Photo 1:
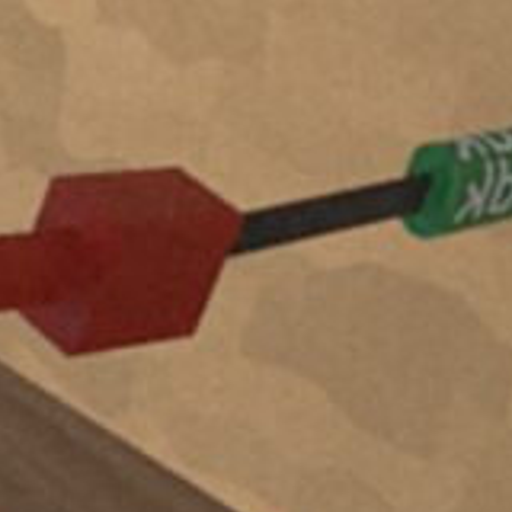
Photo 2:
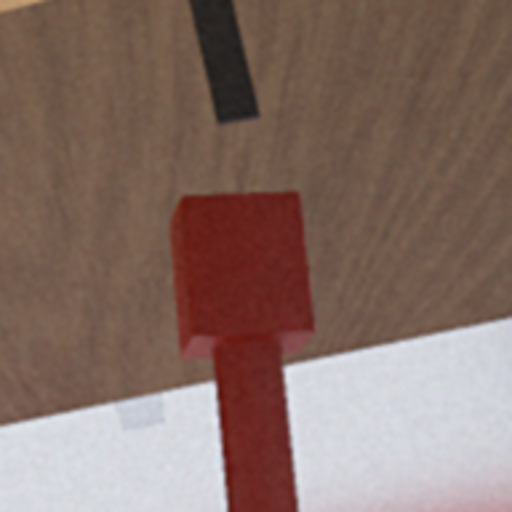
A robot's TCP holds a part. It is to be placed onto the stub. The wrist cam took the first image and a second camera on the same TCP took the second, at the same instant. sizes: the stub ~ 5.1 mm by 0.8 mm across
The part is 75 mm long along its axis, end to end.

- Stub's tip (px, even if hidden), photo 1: x=224, y=237
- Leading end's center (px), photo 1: x=185, y=251
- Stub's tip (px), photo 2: x=239, y=120
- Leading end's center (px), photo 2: x=232, y=207
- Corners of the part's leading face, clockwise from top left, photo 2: x=180, y=194, x=301, y=189, x=282, y=220, x=167, y=224
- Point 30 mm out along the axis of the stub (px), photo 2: x=298, y=373
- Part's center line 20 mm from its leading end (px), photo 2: x=250, y=385
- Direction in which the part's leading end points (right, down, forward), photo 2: [-0.05, -0.97, 0.23]
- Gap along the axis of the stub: 11.6 mm
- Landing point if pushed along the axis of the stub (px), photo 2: x=209, y=107
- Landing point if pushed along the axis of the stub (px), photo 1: x=278, y=229
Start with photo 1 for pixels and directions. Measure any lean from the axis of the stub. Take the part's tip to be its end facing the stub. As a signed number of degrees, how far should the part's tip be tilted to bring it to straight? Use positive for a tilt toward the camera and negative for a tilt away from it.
+7°
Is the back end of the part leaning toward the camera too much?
Yes
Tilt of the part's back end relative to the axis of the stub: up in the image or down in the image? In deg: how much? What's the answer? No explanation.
4° up
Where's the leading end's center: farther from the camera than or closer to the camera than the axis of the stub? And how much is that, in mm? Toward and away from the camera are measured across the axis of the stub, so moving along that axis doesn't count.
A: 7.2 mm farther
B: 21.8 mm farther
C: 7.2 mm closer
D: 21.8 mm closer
C
